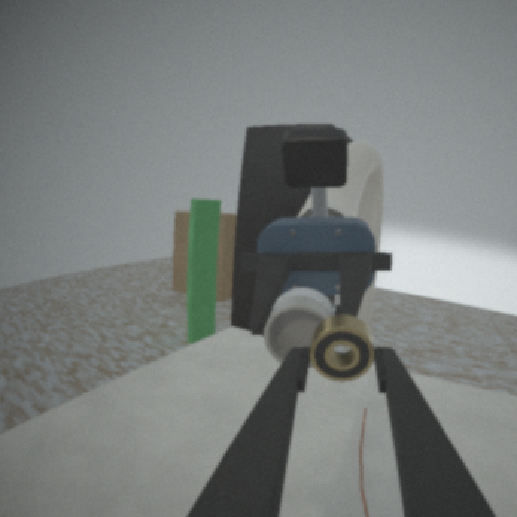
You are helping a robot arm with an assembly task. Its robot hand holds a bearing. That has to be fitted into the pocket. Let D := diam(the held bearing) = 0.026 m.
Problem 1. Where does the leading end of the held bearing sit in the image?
(342, 342)
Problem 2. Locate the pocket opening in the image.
(298, 339)
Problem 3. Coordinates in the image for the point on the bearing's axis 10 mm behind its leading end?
(342, 354)
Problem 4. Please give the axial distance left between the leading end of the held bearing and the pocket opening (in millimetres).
3.2 mm
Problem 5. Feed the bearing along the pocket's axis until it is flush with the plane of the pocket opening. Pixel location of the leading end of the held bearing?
(342, 338)
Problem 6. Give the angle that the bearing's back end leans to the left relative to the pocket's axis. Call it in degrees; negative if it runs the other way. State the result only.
0.4
